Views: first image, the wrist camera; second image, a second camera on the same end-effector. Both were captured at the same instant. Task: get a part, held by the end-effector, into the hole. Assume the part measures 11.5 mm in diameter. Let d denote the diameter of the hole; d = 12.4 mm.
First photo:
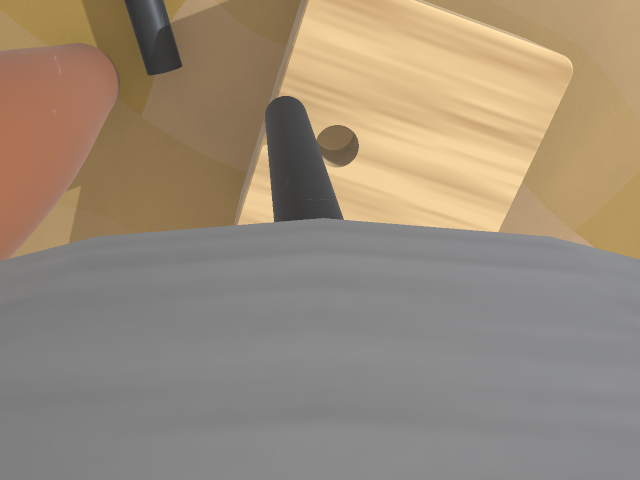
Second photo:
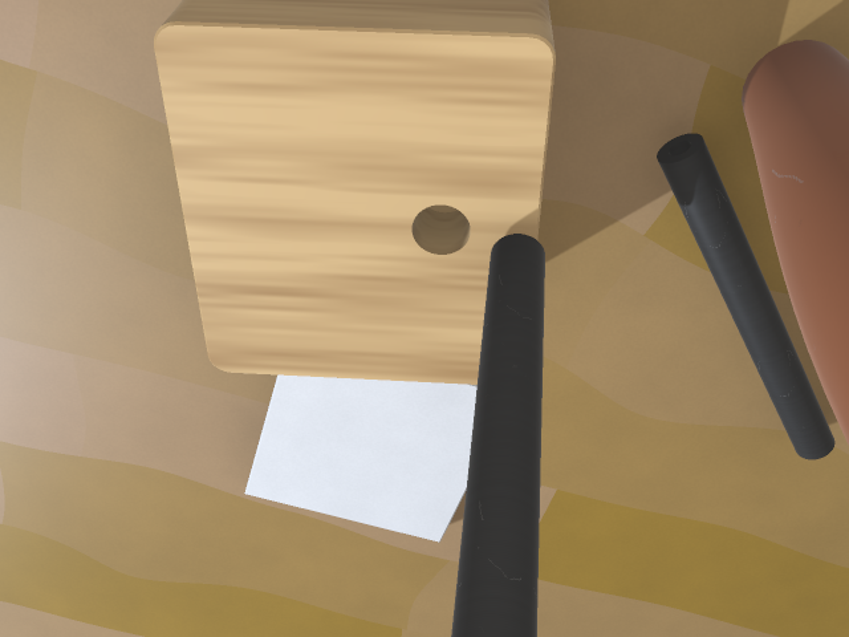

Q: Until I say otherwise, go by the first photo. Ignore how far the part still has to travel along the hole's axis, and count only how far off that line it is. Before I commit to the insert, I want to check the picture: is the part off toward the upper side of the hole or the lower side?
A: It's off toward the upper side in the picture.
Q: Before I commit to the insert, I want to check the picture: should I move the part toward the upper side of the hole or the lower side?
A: Move it toward the lower side in the picture.
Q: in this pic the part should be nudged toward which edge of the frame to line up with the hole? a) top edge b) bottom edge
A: b
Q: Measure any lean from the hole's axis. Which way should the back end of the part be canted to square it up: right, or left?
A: It should be canted left.
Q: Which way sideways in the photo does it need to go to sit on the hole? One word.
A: right
